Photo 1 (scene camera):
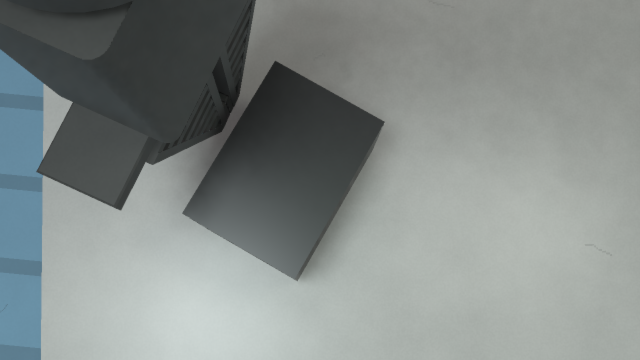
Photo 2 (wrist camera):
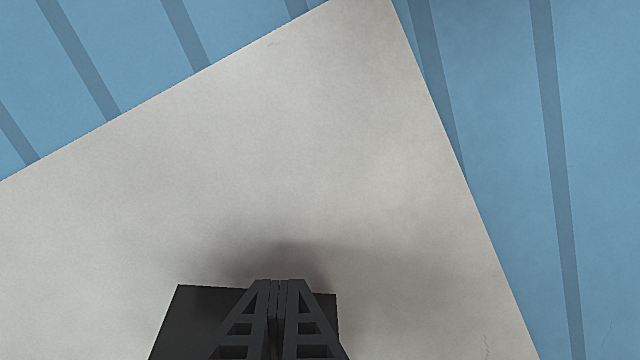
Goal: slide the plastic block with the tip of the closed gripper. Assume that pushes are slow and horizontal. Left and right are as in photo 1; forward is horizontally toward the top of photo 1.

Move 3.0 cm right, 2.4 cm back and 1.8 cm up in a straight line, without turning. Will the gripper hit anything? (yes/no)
yes
